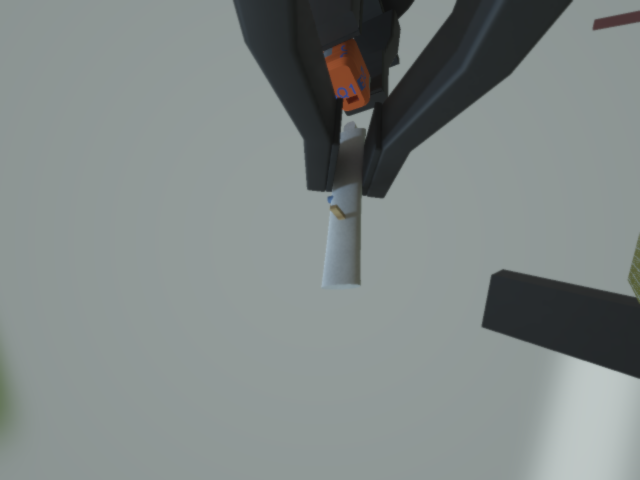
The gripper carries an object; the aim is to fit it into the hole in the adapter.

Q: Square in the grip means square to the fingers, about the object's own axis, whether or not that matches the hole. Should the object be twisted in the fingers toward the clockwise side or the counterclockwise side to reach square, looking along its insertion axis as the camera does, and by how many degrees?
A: the clockwise side, 31 degrees
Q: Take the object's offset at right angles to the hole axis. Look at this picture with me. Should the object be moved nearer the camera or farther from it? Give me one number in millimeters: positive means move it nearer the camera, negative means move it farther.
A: +4 mm
